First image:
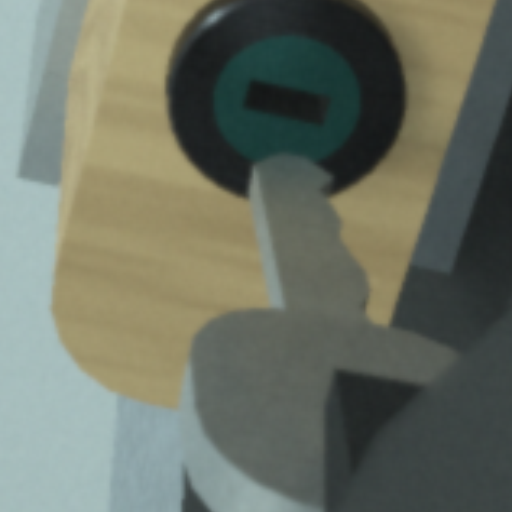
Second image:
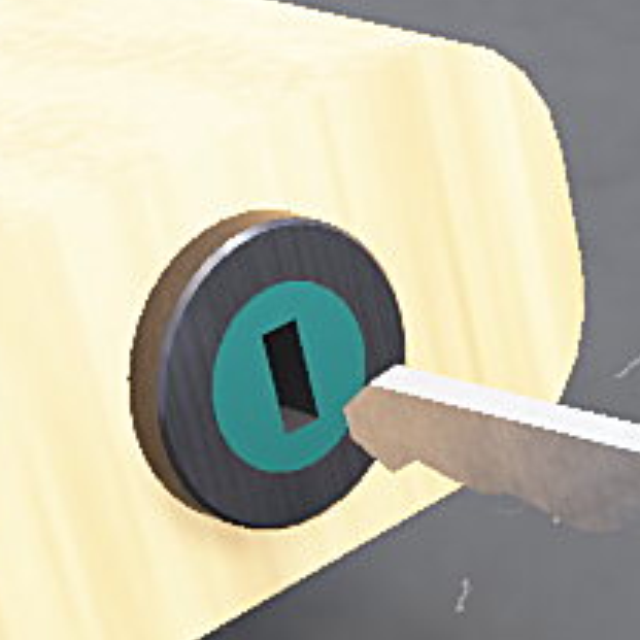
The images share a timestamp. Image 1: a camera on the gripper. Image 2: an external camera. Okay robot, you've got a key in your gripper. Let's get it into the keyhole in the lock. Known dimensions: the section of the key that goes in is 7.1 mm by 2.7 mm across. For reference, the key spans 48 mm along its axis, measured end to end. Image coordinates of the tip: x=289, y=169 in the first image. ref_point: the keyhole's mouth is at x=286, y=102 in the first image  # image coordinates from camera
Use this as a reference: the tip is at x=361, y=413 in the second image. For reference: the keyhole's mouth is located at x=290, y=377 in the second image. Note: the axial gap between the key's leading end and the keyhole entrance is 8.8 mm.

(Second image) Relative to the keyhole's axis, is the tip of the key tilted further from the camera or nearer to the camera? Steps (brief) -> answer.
If it were straight, the key would be seen about 43° from end-on
It's seen about 48° from end-on
Its tail end leans 48 - 43 = 5° further from the camera, so its tip points nearer to the camera
=> nearer
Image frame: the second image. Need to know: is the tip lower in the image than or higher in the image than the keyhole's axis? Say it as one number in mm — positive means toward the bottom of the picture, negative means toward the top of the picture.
0.9
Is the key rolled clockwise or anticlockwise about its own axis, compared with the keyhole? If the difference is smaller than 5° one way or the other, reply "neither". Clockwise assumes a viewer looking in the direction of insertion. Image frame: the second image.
neither
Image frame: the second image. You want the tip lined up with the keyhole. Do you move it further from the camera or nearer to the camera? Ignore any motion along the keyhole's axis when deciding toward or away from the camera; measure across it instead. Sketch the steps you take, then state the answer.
The second image: tip at x=361, y=413, keyhole at x=290, y=377
The first image: tip at x=289, y=169, keyhole at x=286, y=102
Let g be the gap along the axis, d the offset away from the second image's camera, and s the offset downward in the second image
s ≈ 0.9 mm
In the second image it looks 5.0 mm out along the axis: 0.67 g + 0.74 d = 5.0
In the first image it looks 5.5 mm out along the axis: 0.49 g - 0.43 d + 0.76 s = 5.5
Solving: g = 8.8 mm, d = -1.2 mm
=> further
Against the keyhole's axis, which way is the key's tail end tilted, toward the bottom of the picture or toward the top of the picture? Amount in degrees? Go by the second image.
up, 3°
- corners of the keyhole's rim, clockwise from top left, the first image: x=250, y=78, x=331, y=96, x=322, y=126, x=241, y=107
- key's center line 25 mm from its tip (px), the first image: x=329, y=330
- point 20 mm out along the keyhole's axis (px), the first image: x=306, y=229
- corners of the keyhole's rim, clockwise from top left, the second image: x=260, y=335, x=295, y=318, x=319, y=418, x=285, y=436
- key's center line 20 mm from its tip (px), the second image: x=597, y=474
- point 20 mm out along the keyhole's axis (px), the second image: x=496, y=443
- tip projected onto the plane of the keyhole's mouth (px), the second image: x=272, y=385
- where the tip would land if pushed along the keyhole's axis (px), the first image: x=281, y=116
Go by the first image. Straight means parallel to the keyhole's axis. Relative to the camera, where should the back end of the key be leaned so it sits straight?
Away from the camera
